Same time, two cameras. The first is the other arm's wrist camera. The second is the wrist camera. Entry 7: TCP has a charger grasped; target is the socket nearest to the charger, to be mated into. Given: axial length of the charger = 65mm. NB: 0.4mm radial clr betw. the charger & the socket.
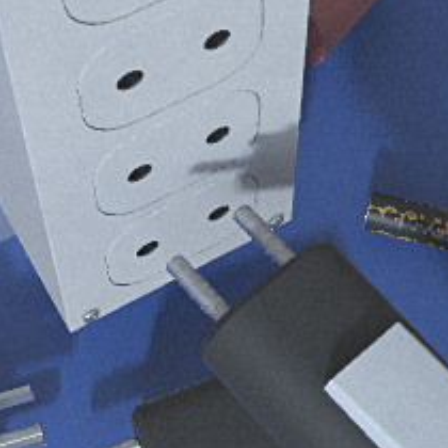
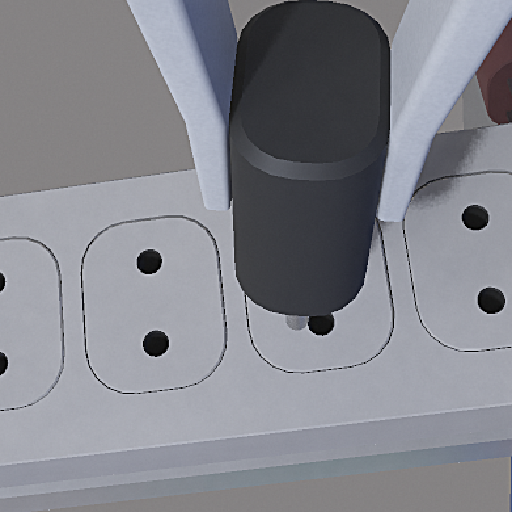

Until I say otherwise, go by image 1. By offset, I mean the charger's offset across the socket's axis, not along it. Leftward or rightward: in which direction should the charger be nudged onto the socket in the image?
Rightward
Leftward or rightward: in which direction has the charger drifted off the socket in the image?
Leftward
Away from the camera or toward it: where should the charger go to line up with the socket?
Away from it
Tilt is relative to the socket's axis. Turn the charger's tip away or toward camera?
away
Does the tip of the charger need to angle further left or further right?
Further right
